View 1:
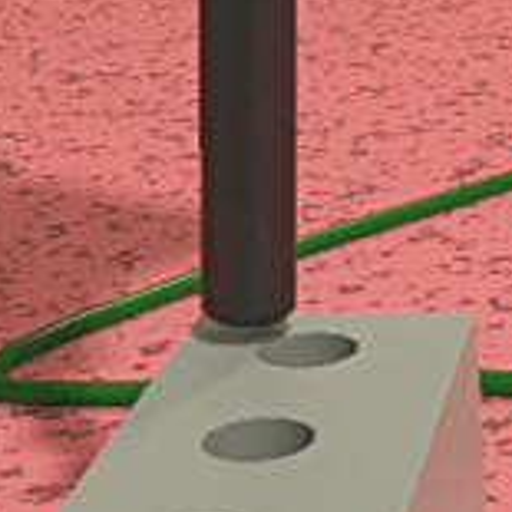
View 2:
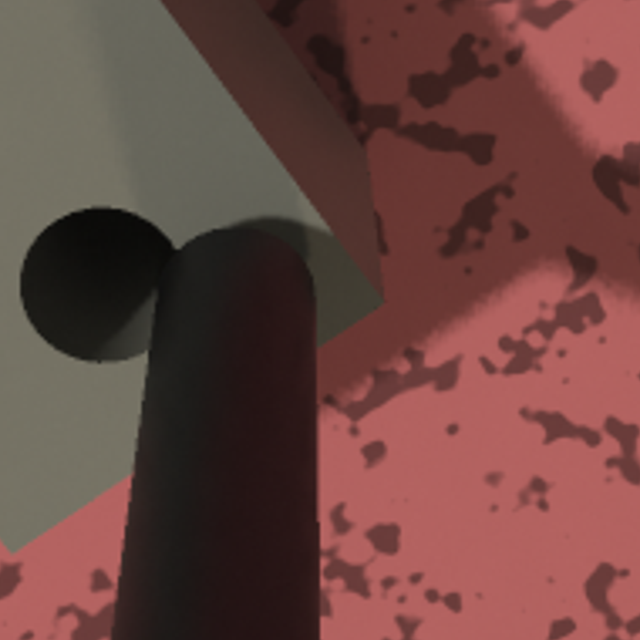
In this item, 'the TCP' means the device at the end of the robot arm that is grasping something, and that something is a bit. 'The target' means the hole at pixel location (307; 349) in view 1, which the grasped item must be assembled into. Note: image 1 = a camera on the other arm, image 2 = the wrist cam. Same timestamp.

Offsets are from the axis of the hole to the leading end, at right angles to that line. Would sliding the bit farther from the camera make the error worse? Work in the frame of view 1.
Yes
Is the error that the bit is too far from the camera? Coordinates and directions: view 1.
Yes
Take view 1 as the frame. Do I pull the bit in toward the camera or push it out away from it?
Pull it in toward the camera, 7 mm.
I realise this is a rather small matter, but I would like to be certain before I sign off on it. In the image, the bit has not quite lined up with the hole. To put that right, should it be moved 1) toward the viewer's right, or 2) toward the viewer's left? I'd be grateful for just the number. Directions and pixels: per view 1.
1
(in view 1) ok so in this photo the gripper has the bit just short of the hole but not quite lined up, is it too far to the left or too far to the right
too far to the left
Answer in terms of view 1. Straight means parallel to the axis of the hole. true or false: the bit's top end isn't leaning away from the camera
false
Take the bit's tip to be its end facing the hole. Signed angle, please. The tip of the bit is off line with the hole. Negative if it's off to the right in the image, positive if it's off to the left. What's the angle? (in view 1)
4.4°
